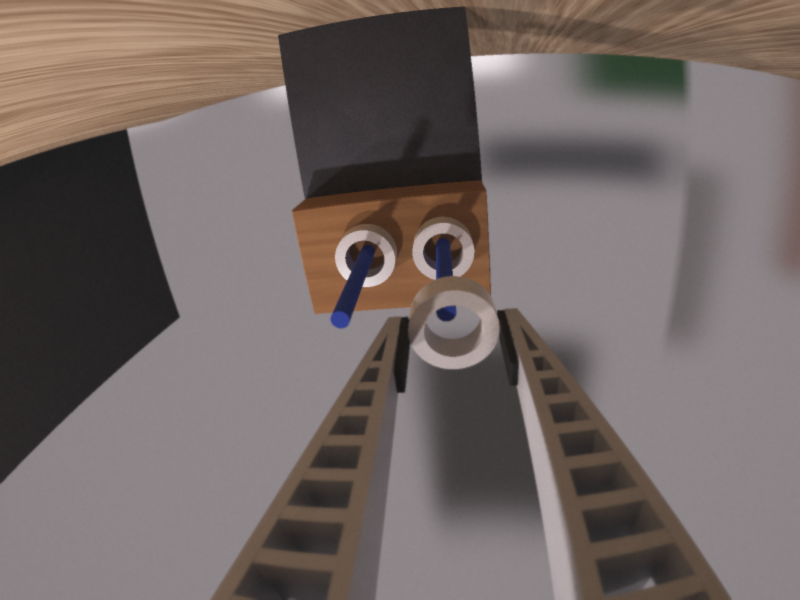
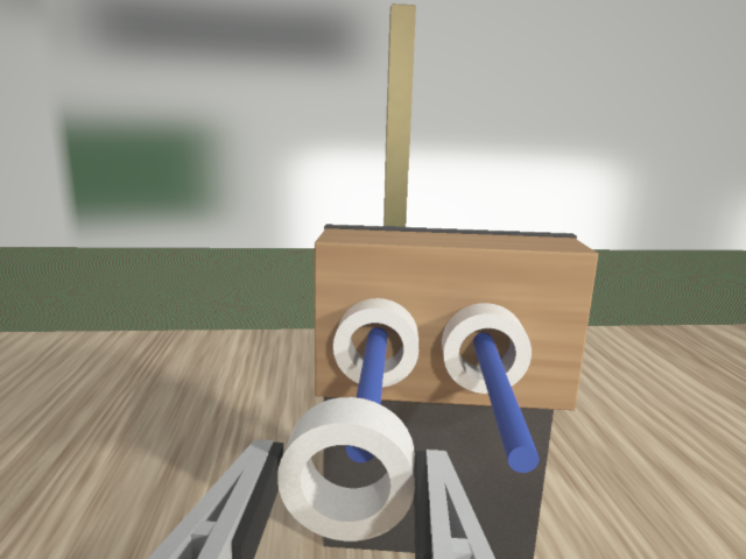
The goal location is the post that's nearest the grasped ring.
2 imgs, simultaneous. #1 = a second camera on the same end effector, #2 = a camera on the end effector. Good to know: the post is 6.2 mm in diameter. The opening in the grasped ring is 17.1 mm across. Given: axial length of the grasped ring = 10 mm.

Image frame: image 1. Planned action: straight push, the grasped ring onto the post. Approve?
Yes. It's lined up and straight, so slide it straight on.
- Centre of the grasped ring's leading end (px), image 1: (452, 315)
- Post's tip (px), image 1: (446, 312)
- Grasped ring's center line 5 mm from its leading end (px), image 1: (453, 323)
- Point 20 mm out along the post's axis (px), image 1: (447, 348)
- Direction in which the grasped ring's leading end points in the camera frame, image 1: [0.07, -0.45, 0.89]
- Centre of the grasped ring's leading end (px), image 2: (351, 453)
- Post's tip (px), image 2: (361, 449)
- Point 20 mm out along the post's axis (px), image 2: (351, 517)
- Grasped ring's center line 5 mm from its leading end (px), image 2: (348, 468)
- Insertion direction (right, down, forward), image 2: [0.06, -0.28, 0.96]
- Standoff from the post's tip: 2 mm
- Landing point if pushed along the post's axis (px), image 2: (351, 448)
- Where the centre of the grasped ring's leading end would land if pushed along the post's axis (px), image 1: (452, 312)
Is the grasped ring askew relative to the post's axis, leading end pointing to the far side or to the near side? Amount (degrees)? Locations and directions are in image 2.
0°
